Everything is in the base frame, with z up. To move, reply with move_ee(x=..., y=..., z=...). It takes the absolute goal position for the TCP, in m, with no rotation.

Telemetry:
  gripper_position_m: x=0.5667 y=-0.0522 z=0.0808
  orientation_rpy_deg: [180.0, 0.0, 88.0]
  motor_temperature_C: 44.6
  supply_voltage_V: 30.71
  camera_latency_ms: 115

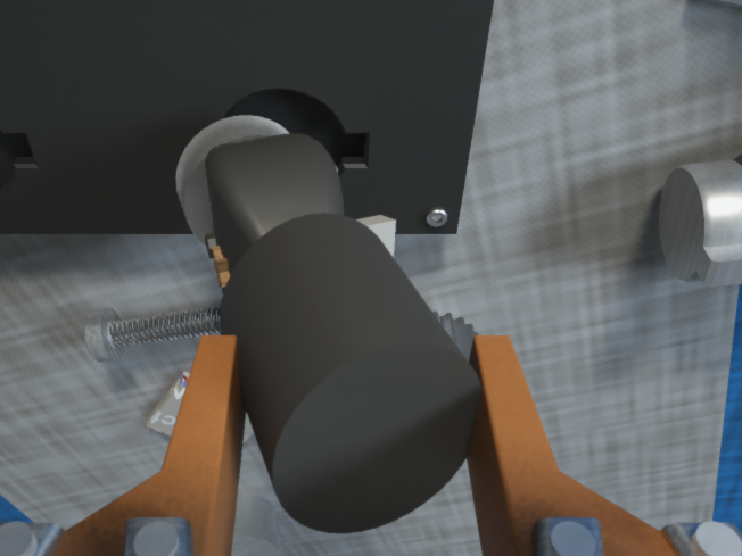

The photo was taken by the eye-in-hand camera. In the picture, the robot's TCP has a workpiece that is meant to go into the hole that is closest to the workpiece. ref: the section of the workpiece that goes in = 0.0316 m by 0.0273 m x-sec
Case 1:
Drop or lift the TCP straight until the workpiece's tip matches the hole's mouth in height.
move_ee(x=0.5667, y=-0.0522, z=0.0707)

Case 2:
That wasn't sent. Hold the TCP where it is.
move_ee(x=0.5667, y=-0.0522, z=0.0808)
